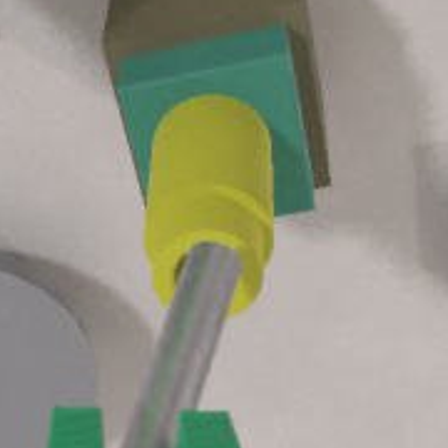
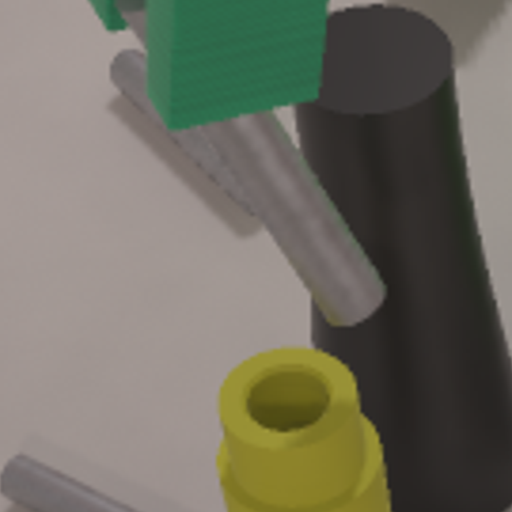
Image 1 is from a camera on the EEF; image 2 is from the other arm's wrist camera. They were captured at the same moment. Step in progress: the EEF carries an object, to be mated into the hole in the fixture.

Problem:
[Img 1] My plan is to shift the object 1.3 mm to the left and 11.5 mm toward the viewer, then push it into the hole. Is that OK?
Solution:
Not yet. That move goes the wrong way. Swing the object's tail end 13° to the right and 17° toward the viewer, pivoting on its tip. Move the object 1.3 mm to the left and 11.5 mm away from the viewer. Then push it straight in.
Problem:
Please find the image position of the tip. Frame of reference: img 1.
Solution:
(215, 260)
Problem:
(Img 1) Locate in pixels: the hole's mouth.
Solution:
(207, 277)
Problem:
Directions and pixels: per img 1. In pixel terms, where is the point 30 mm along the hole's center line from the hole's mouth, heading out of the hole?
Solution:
(202, 391)
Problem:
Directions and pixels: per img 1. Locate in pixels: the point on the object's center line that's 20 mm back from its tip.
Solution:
(181, 362)
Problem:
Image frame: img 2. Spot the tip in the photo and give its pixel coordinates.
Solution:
(355, 301)
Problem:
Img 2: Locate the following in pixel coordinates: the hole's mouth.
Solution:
(287, 397)
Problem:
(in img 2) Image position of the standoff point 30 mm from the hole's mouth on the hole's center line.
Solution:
(252, 220)
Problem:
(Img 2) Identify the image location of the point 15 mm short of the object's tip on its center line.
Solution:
(298, 215)
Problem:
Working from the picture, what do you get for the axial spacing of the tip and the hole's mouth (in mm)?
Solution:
11.7
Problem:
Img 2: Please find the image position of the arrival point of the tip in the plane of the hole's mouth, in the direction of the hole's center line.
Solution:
(366, 367)
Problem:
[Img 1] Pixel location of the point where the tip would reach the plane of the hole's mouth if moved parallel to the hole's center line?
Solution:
(216, 219)
